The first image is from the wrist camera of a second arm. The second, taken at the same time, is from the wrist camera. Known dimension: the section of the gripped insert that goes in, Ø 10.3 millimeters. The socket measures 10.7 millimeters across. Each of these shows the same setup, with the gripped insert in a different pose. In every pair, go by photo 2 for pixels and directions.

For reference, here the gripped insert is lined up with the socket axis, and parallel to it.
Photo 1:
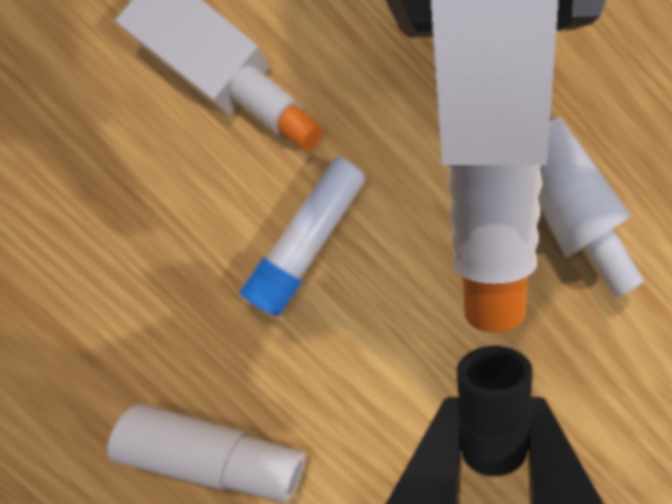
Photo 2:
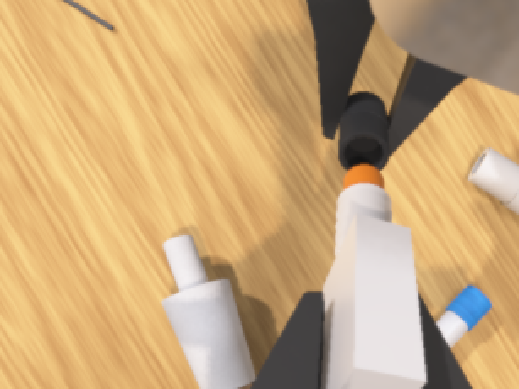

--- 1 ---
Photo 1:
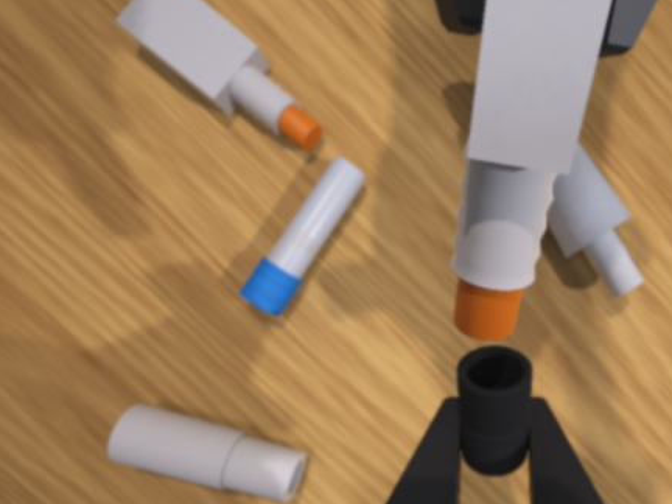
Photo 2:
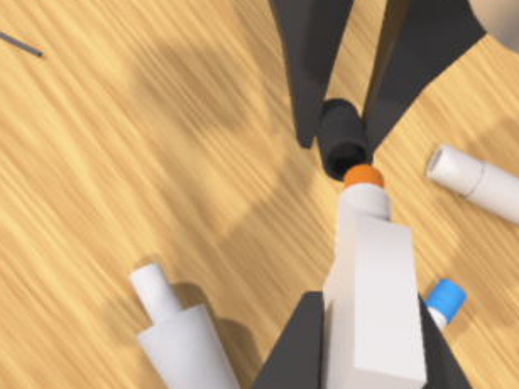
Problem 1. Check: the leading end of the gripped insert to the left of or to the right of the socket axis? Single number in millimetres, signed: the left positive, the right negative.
-3
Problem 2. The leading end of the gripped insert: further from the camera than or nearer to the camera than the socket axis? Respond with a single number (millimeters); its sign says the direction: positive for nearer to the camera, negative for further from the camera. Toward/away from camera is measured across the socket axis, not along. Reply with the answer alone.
0
